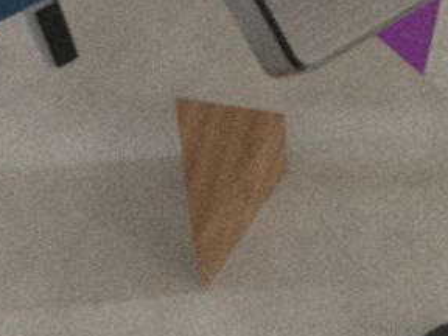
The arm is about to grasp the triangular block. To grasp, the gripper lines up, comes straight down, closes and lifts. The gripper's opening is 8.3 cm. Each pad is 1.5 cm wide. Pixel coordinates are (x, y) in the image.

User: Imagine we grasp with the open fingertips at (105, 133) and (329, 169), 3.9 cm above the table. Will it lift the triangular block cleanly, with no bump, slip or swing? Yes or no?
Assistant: Yes
